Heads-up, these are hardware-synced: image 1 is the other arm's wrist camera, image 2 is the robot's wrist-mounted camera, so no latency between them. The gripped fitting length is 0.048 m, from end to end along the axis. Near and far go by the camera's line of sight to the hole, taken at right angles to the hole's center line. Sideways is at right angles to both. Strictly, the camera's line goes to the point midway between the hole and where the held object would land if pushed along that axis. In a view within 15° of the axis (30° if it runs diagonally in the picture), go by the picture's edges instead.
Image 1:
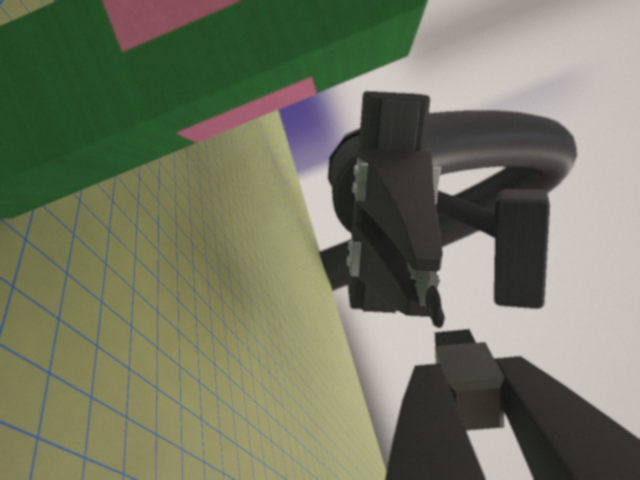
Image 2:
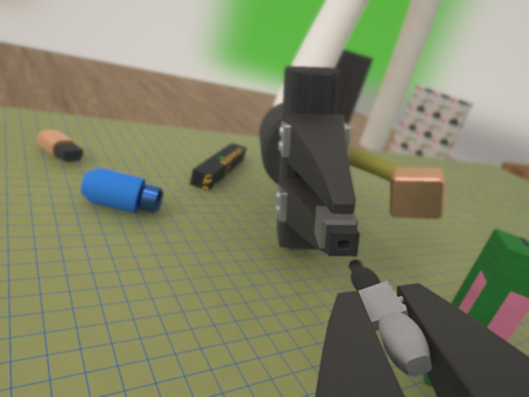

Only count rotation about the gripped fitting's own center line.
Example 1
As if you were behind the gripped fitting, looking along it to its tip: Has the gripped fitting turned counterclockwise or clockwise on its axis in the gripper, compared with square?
Counterclockwise
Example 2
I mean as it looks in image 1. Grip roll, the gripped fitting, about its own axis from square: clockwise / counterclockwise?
Clockwise
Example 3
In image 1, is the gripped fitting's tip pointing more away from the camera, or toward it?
Toward
